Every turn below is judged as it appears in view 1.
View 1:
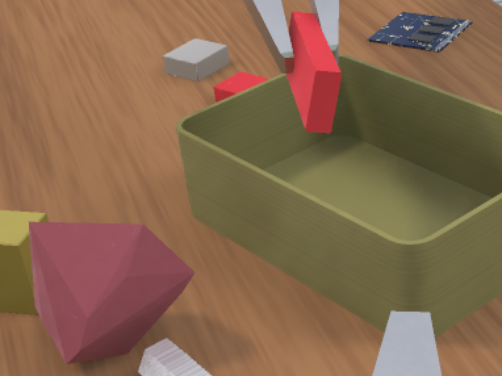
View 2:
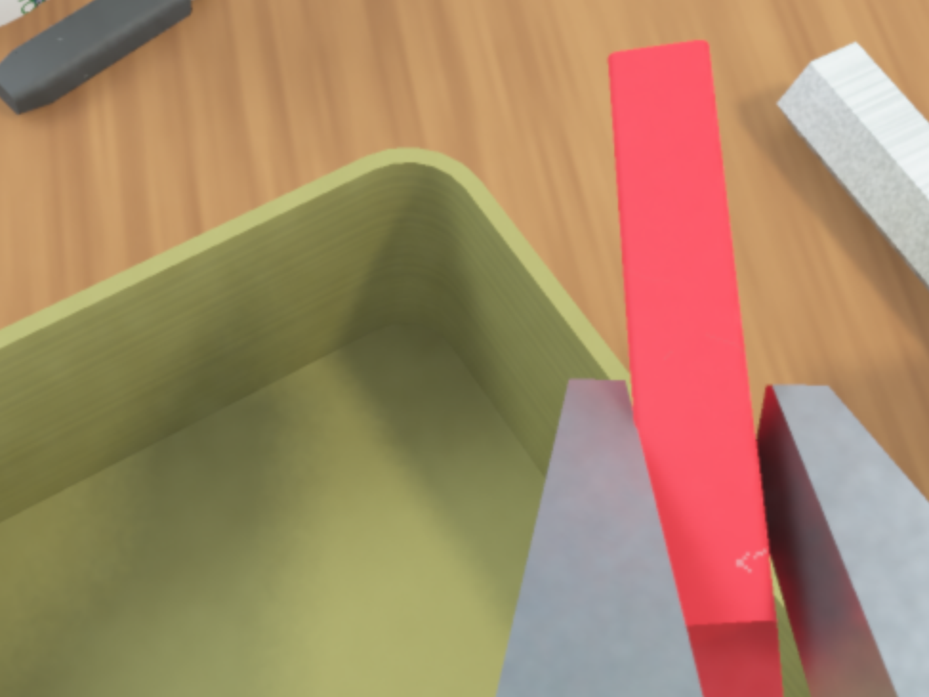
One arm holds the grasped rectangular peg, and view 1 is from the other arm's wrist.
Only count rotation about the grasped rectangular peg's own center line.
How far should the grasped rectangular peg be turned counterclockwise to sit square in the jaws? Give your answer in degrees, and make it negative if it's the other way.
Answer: 15
